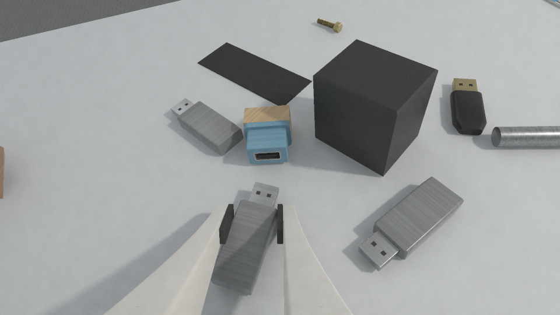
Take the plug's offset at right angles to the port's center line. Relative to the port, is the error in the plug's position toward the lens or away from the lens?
Away from the lens
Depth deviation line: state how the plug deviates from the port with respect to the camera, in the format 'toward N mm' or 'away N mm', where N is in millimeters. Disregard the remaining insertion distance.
away 1 mm
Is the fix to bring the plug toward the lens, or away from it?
Toward the lens, 1 mm.
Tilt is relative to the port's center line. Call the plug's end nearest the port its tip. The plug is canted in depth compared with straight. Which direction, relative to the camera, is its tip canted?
Toward the camera
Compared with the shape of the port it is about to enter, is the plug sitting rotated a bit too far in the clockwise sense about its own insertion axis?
Yes
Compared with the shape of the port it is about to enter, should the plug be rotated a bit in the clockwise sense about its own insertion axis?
No
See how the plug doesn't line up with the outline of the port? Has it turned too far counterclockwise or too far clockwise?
clockwise
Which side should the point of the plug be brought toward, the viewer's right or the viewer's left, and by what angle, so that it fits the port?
The viewer's left, 16°
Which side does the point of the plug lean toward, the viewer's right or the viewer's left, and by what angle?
The viewer's right, 16°
